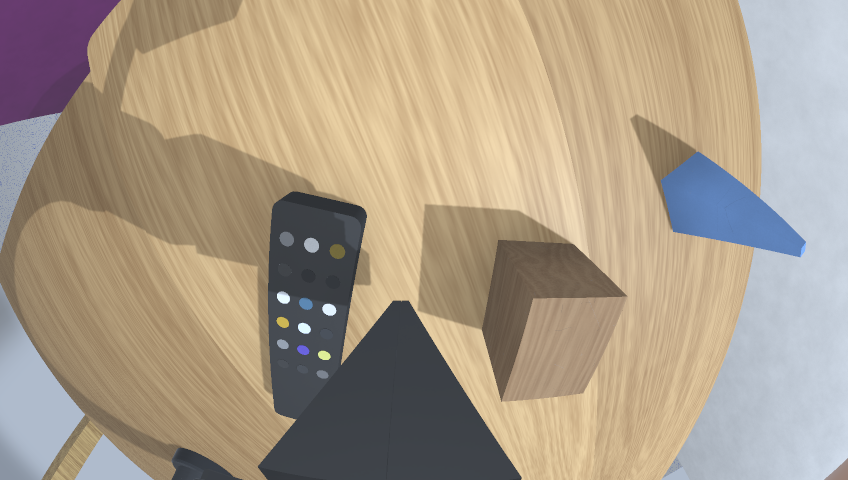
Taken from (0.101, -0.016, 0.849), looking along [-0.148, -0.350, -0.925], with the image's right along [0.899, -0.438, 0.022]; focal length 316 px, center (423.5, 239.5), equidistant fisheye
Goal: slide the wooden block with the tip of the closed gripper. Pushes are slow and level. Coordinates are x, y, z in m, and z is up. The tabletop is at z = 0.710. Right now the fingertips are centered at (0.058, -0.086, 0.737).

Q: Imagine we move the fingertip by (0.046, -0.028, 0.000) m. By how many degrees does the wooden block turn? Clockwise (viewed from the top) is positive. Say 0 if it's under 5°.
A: 0

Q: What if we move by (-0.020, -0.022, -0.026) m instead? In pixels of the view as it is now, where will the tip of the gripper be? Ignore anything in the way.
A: (389, 328)

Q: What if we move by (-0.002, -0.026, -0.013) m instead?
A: (423, 337)

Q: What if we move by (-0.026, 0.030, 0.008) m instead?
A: (308, 294)

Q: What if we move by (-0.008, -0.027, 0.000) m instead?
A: (413, 361)

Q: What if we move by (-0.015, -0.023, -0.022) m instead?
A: (398, 331)

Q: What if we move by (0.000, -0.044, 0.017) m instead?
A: (444, 401)
